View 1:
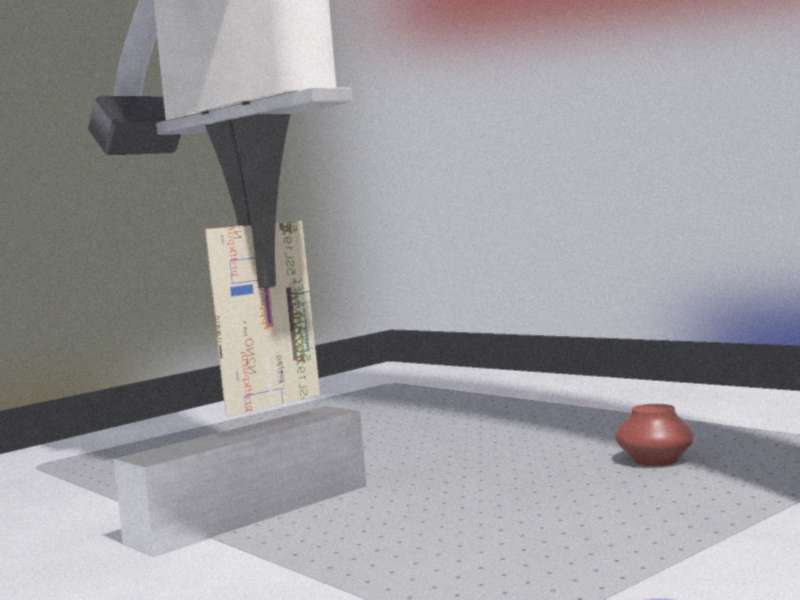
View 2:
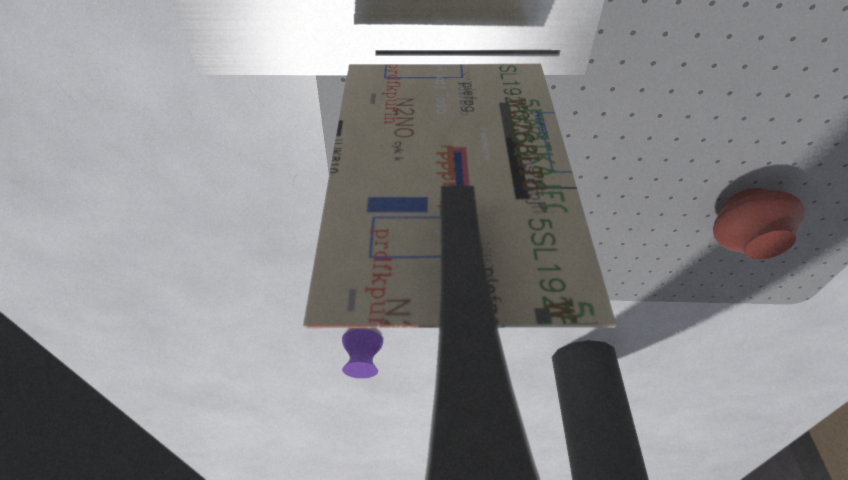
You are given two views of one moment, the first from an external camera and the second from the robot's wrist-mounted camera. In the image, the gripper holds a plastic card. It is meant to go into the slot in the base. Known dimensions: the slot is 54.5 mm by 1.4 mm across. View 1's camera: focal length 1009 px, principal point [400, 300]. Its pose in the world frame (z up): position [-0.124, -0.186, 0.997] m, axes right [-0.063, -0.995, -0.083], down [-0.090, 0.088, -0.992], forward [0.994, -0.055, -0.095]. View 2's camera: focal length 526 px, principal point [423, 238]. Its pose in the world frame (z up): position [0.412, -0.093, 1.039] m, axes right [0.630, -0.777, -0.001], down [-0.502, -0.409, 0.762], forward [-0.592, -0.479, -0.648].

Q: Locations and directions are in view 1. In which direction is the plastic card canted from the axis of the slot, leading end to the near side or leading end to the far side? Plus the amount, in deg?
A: Near side, 1 degree
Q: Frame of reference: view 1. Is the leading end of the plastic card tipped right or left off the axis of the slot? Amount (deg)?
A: Right, 1 degree
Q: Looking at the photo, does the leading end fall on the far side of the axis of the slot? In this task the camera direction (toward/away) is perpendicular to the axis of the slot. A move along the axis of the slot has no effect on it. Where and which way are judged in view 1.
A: No
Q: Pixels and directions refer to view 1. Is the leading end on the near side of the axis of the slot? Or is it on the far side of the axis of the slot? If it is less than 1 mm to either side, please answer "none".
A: Near side
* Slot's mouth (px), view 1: [291, 424]
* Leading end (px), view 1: [274, 405]
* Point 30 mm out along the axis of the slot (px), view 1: [286, 363]
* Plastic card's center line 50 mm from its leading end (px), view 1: [263, 301]
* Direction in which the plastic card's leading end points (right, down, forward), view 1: [0.10, 0.99, 0.07]
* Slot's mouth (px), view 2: [467, 53]
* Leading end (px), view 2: [444, 64]
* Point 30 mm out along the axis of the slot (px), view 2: [473, 114]
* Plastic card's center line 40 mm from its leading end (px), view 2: [449, 155]
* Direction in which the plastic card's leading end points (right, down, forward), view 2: [0.00, -0.75, 0.67]
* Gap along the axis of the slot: 11 mm
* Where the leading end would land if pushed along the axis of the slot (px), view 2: [443, 44]
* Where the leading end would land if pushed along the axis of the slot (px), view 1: [276, 427]
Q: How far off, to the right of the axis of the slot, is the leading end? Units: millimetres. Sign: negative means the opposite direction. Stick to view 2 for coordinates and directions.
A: -7
